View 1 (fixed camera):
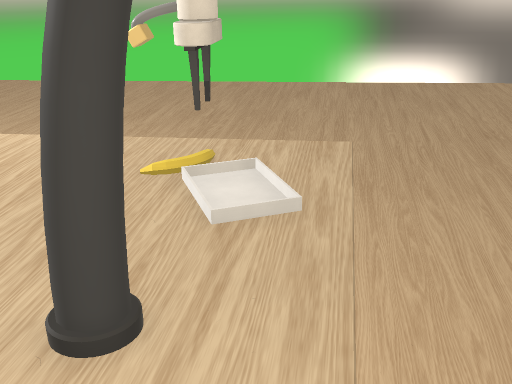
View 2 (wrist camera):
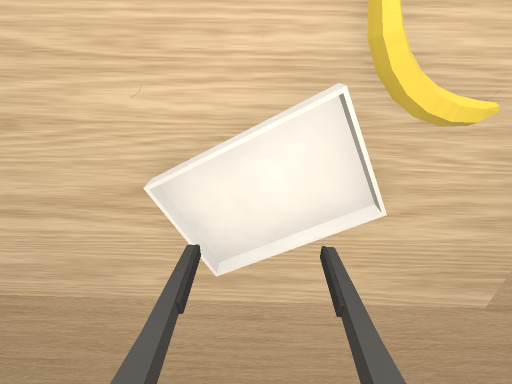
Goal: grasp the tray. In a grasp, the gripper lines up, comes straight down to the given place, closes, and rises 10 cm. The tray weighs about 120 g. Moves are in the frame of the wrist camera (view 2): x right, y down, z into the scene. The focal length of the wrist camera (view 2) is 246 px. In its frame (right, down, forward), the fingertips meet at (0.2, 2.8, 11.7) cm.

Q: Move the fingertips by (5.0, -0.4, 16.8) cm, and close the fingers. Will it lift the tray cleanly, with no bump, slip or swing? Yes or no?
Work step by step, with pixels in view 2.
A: Open fingertips: (276, 212) and (325, 213)
Their height above the table: -0.9 cm
Way in: a finger hits the tray at (332, 231).
Answer: No

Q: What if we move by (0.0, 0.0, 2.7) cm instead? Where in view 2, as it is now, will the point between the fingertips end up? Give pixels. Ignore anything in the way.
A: (259, 239)

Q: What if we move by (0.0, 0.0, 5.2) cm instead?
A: (258, 232)

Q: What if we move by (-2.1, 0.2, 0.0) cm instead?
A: (215, 253)

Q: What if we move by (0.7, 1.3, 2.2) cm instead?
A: (271, 264)

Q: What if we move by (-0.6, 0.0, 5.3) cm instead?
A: (249, 232)

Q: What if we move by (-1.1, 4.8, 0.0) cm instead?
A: (236, 352)

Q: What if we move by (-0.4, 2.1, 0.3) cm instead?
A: (252, 292)
